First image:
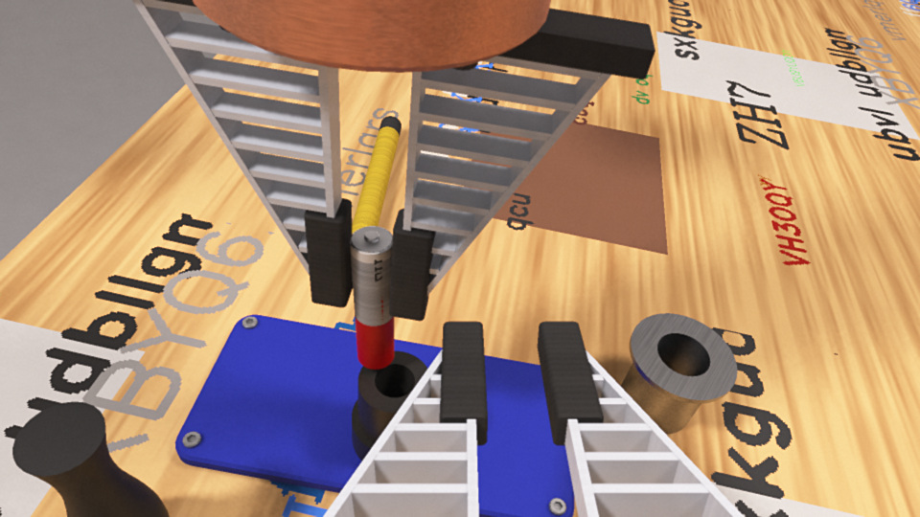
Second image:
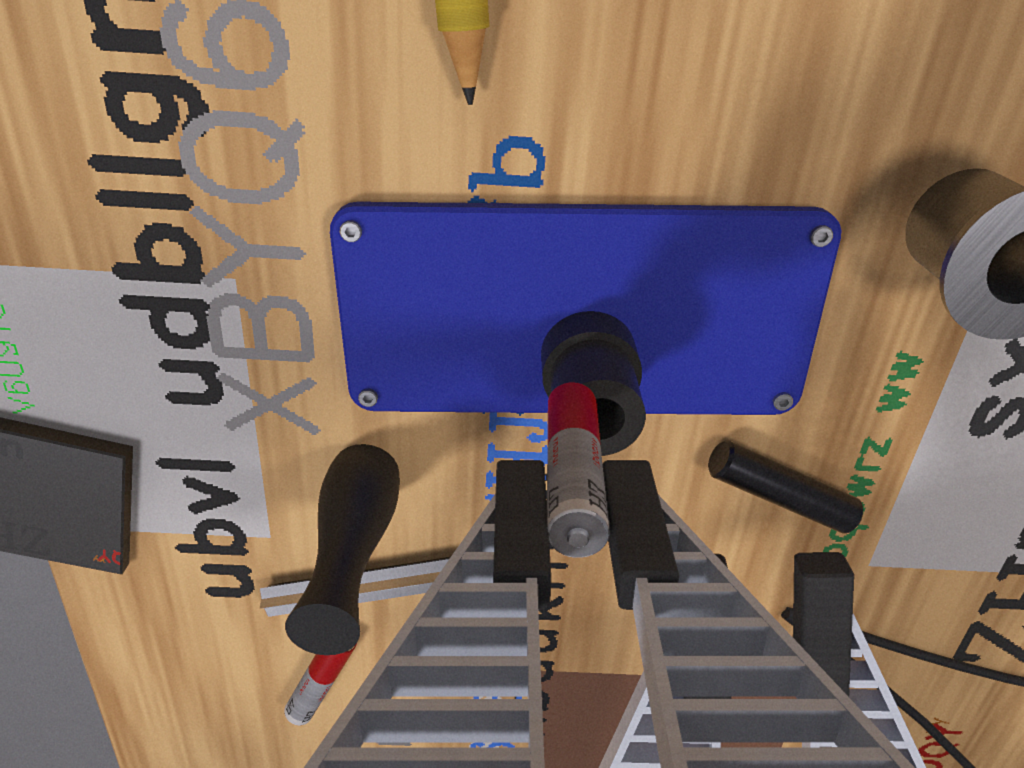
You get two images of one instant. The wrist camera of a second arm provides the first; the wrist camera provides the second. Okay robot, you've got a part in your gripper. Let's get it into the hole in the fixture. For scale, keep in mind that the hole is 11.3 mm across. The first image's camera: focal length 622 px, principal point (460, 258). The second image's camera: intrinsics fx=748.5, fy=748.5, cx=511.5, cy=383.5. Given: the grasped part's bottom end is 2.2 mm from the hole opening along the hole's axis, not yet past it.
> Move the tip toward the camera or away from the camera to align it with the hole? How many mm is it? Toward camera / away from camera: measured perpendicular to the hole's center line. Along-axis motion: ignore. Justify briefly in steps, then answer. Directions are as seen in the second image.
The second image: tip at (571, 402), hole at (599, 419)
The first image: tip at (376, 355), hole at (394, 380)
Let g be the gap along the axis, d the offset away from the second image's camera, and s the offset to the right in the second image
s ≈ -5.6 mm
In the second image it looks -4.6 mm out along the axis: 0.56 g + 0.83 d + 0.02 s = -4.6
In the first image it looks 6.8 mm out along the axis: 0.56 g - 0.83 d + 0.03 s = 6.8
Solving: g = 2.2 mm, d = -6.9 mm
So: 6.9 mm away

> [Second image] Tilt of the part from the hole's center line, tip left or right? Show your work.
Tip at (571, 402)
30 mm back along its center line: (575, 485)
If it were straight, that would be at (583, 489)
The difference has a component of 6.4 px left
At about 5.45 px/mm, that's 6.4 / 5.45 = 1.2 mm
Its back end leans asin(1.2 / 30) = 2° that way, so its tip points right
So: Right

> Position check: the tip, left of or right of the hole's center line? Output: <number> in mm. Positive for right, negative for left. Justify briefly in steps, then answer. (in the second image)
Tip at (571, 402), hole at (599, 419)
Gap along the axis ≈ 2.2 mm
Pushed straight in, it lands at (571, 397)
Its miss has a component of 25.1 px left
Scale that way ≈ 4.5 px/mm
Offset = 25.1 / 4.5 = 5.6 mm
So: -5.6

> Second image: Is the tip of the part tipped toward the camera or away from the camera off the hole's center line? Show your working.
Tip at (571, 402)
30 mm back along its center line: (575, 485)
If it were straight, that would be at (583, 489)
The difference has a component of 5.7 px toward the camera
At about 4.27 px/mm, that's 5.7 / 4.27 = 1.3 mm
Its back end leans asin(1.3 / 30) = 2° that way, so its tip points away from the camera
So: Away
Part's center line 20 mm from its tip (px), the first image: (374, 307)
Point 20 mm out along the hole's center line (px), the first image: (397, 336)
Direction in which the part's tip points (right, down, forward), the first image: [-0.07, 0.74, 0.67]
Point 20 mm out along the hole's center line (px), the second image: (609, 474)
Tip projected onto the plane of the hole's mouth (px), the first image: (376, 359)
